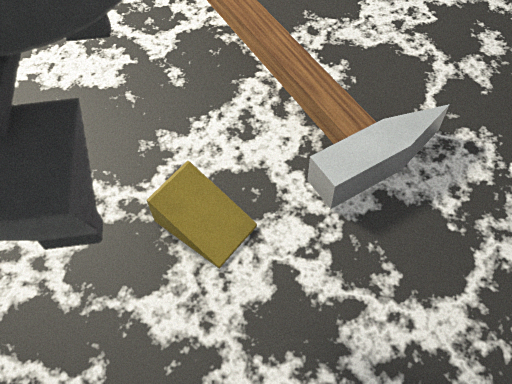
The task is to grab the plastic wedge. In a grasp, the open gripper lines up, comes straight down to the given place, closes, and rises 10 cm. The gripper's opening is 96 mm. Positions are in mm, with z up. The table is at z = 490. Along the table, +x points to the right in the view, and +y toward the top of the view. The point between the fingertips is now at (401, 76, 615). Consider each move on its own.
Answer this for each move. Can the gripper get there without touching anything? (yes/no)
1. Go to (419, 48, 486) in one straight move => no
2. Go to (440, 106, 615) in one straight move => yes
